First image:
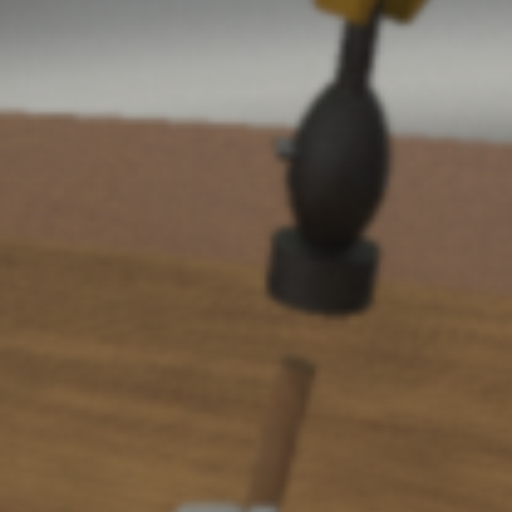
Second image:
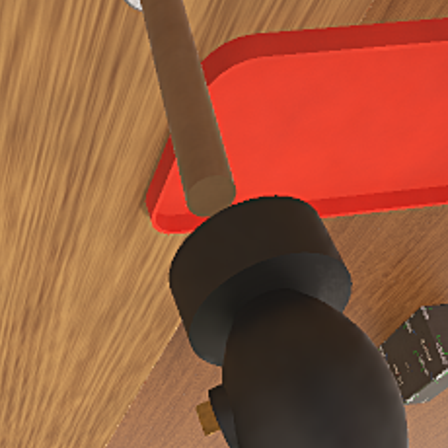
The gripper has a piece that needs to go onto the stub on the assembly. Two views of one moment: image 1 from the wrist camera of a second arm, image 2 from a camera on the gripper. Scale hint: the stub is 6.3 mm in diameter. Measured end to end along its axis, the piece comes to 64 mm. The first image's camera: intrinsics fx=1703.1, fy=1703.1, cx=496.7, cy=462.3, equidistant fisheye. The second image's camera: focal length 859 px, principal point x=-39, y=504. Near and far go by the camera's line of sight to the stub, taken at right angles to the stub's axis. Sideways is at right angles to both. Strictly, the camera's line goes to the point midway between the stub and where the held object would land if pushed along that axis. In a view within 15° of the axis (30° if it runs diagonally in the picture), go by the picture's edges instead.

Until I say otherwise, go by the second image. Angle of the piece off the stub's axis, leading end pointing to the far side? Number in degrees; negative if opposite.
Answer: -6

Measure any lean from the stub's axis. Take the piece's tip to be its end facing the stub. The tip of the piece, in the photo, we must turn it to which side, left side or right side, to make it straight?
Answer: right

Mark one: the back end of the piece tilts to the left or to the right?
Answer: right

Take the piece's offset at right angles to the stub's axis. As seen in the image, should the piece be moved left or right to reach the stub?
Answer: Left

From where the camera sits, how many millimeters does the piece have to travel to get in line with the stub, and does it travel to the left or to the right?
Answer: 1.9 mm, to the left
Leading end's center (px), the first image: x=318, y=296
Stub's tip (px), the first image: x=298, y=363
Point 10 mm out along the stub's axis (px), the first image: x=312, y=308
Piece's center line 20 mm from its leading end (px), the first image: x=336, y=182
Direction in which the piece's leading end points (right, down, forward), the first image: [-0.18, 0.88, 0.43]
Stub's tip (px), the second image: x=211, y=196
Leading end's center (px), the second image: x=243, y=257
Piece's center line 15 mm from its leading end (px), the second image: x=285, y=352
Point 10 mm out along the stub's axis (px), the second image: x=224, y=248
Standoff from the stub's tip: 12.9 mm
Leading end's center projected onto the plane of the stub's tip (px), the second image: x=225, y=189
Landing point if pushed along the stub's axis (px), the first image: x=300, y=367
